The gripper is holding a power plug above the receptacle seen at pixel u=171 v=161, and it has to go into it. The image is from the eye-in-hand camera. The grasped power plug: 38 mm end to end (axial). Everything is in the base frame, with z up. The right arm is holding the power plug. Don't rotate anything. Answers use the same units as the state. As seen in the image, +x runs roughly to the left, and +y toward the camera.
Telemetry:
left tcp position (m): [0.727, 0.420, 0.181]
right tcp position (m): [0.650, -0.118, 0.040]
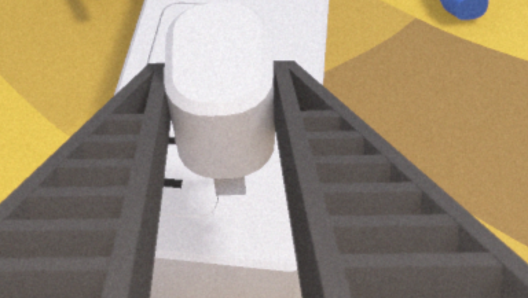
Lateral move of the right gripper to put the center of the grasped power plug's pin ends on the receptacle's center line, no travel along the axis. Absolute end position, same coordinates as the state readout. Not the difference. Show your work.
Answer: Now at [0.650, -0.118, 0.040]
Move by [0.012, -0.014, 0.000]
x: 0.650 + 0.012 = 0.662
y: -0.118 - 0.014 = -0.132
z: 0.040 + 0.000 = 0.040
So: [0.662, -0.132, 0.040]
